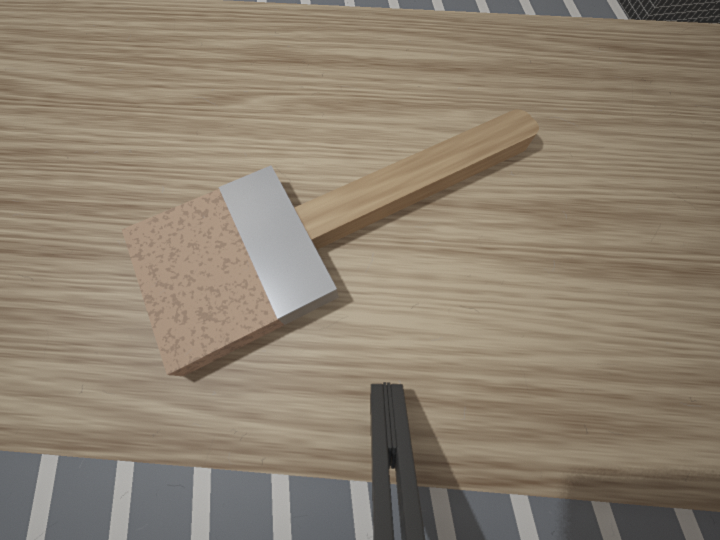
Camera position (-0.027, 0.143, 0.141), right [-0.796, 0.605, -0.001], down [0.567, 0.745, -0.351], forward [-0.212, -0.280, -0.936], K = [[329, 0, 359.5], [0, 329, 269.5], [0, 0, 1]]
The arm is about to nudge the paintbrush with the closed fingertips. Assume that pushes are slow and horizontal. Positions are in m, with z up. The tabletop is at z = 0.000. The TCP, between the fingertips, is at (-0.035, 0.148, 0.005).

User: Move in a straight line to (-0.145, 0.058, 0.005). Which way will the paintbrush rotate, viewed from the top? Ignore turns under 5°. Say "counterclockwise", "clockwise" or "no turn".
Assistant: counterclockwise
